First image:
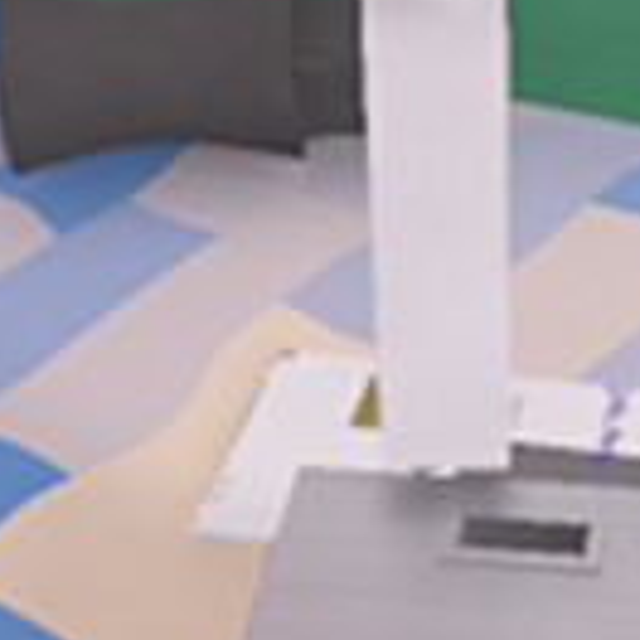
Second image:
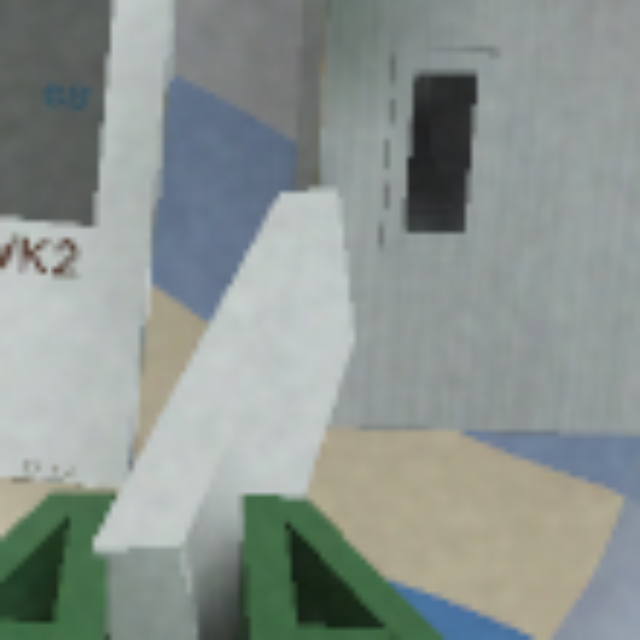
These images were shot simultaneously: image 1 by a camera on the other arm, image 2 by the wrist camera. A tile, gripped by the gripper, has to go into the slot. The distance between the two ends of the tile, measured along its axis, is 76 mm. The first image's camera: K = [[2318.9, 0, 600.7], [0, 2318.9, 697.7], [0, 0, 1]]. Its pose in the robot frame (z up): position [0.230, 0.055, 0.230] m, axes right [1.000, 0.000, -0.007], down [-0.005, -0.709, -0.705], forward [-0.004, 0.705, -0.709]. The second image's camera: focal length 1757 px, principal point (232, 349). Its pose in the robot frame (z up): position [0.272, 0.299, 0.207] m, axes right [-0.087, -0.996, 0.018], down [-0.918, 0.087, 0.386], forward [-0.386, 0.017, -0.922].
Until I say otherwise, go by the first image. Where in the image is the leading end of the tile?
(446, 458)
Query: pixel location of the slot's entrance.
(522, 535)
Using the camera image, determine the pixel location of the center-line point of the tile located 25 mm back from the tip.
(441, 280)
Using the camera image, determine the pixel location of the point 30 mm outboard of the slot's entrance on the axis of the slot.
(515, 344)
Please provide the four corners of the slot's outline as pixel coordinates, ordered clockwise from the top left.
(461, 514), (591, 524), (585, 557), (453, 547)
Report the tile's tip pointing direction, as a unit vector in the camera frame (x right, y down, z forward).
[-0.01, 0.83, 0.55]
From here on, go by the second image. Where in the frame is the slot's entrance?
(440, 153)
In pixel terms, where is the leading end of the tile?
(318, 266)
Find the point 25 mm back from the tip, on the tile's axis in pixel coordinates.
(279, 358)
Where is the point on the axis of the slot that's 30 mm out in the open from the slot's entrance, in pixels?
(484, 252)
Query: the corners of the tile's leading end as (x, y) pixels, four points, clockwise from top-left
(280, 192), (338, 187), (354, 338), (298, 341)
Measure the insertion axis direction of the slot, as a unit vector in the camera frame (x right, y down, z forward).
[-0.02, -0.39, 0.92]
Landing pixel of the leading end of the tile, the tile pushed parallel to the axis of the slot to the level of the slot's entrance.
(316, 259)
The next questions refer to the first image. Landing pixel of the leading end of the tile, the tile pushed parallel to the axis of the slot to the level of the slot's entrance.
(447, 469)
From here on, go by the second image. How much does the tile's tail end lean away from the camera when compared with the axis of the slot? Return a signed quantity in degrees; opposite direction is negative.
-4
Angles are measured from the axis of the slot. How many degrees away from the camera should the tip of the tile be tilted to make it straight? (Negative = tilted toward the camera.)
-4°
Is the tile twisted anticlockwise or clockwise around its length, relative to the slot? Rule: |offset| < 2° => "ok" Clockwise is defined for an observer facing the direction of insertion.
Anticlockwise
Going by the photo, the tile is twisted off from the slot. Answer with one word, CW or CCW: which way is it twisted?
CCW
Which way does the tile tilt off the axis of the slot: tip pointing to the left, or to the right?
Right
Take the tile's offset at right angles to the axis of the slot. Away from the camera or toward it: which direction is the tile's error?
Away from the camera.
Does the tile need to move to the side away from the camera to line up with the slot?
No
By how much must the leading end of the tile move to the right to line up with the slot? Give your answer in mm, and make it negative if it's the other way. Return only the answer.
15.3
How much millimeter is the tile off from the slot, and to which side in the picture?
15.3 mm to the left
